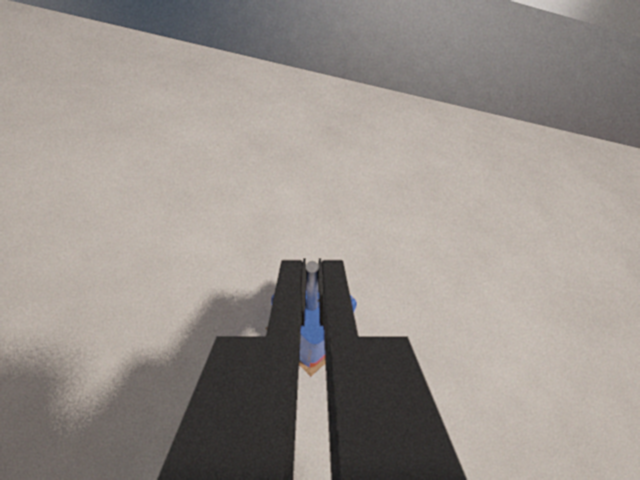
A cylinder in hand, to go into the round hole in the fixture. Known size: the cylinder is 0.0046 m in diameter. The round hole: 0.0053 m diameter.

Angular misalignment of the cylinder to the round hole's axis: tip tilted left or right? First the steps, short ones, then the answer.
Tip at (312, 305)
30 mm back along its center line: (312, 279)
If it were straight, that would be at (315, 276)
The difference has a component of 3.1 px left
At about 2.62 px/mm, that's 3.1 / 2.62 = 1.2 mm
Its back end leans asin(1.2 / 30) = 2° that way, so its tip points right
=> right
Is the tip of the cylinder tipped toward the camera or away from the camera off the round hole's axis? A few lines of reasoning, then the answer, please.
If it were straight, the cylinder would be seen about 22° from end-on
It's seen about 19° from end-on
Its back end leans 22 - 19 = 3° toward the camera, so its tip points away from the camera
=> away
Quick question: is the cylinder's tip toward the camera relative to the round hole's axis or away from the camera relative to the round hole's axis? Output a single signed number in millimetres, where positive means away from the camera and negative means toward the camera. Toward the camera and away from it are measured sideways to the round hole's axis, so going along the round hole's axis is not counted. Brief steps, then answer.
Tip at (312, 305), round hole at (312, 300)
Gap along the axis ≈ 0.3 mm
Pushed straight in, it lands at (312, 306)
Its miss has a component of 5.4 px toward the camera
Scale that way ≈ 2.08 px/mm
Offset = 5.4 / 2.08 = 2.6 mm
=> -2.6
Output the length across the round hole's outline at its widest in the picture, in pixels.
12 px
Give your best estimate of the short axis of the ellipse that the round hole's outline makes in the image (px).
11 px
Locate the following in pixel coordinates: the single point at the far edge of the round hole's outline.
(312, 295)
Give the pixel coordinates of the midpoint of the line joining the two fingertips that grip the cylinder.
(312, 273)
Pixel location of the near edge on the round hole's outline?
(311, 306)
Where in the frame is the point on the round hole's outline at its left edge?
(306, 300)
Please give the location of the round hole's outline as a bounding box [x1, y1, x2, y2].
[306, 295, 317, 306]
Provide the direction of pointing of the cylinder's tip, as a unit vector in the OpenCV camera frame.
[0.00, 0.48, 0.88]
